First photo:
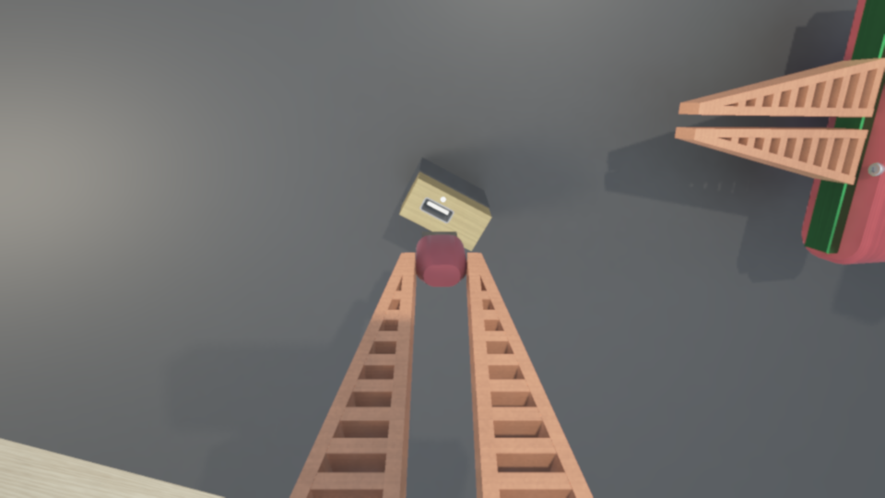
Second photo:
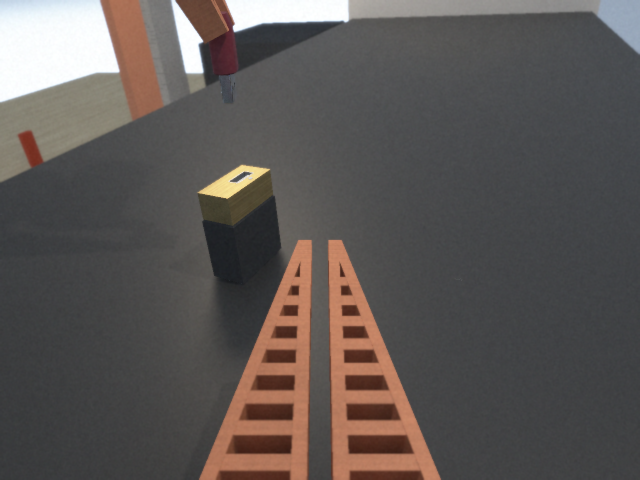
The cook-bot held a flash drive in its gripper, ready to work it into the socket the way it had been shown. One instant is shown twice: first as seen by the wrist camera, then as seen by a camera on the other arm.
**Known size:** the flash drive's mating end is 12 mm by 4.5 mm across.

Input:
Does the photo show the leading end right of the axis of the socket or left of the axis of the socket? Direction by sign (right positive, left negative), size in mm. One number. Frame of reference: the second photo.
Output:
0.9

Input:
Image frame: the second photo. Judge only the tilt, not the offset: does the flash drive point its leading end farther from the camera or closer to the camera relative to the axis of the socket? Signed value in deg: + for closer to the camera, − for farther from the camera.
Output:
-2

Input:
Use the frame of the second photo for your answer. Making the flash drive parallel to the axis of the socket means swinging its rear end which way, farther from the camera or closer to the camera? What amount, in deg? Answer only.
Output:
Farther, 2 degrees

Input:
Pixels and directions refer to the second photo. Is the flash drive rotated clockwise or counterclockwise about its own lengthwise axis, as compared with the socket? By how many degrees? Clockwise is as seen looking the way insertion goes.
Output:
Counterclockwise, 28 degrees

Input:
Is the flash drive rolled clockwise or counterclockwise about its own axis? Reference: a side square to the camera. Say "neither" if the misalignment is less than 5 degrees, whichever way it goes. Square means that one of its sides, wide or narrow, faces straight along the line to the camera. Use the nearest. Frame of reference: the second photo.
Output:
Clockwise

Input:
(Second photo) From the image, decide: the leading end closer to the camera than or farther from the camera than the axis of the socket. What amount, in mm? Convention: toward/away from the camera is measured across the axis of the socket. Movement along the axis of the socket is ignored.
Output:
Closer, 1.3 mm

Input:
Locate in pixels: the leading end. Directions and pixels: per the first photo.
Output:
[439, 237]

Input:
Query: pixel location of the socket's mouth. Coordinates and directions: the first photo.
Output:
[437, 210]

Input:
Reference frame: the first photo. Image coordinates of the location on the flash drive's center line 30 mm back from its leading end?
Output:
[441, 269]

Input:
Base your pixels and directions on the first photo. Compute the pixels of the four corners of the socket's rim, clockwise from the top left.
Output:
[426, 197], [453, 212], [447, 222], [420, 208]

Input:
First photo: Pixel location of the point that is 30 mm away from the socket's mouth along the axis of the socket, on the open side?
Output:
[436, 233]

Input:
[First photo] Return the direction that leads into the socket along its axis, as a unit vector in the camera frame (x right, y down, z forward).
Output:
[0.00, -0.36, 0.93]

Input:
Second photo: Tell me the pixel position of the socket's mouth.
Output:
[241, 177]

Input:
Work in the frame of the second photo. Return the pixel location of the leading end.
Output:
[230, 99]

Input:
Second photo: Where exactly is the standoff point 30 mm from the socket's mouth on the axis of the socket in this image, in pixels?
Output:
[231, 115]

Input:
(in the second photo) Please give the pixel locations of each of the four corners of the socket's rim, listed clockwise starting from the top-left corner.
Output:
[228, 181], [244, 171], [253, 172], [237, 183]

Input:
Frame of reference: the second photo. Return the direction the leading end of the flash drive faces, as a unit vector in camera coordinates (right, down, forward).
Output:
[0.04, 0.84, 0.54]

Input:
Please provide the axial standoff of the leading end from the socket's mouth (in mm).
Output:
37.3 mm

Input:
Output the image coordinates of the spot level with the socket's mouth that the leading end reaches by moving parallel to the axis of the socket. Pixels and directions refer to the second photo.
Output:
[243, 177]

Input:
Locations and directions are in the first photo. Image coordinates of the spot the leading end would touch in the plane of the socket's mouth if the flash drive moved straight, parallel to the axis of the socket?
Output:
[439, 207]
